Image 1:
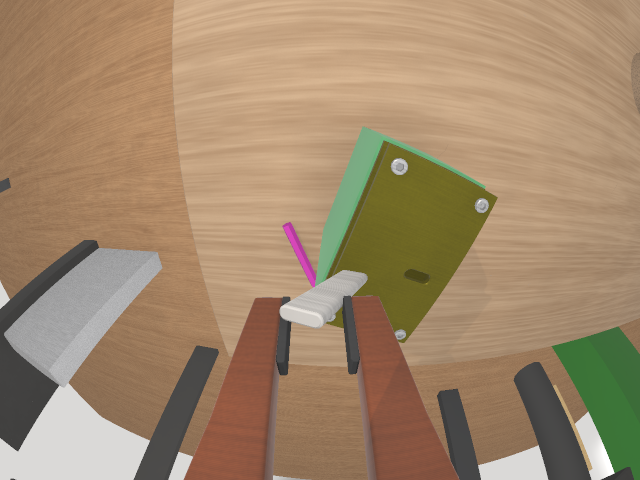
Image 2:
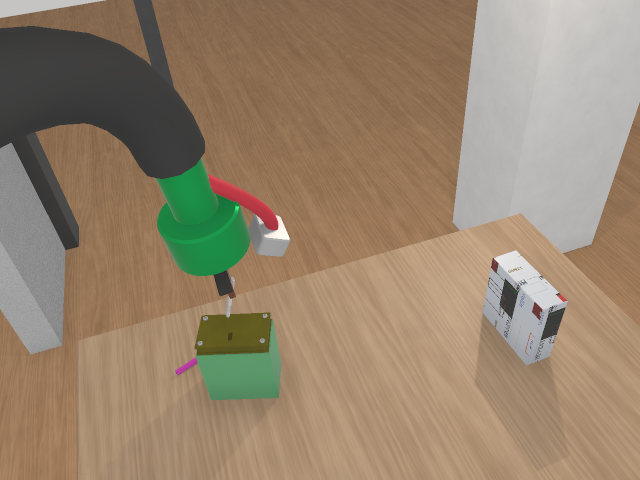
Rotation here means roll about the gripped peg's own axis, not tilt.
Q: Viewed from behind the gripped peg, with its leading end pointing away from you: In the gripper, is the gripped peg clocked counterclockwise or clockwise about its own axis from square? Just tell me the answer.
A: Clockwise
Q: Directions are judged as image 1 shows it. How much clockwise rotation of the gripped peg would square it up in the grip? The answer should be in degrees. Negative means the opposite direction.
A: -6.8
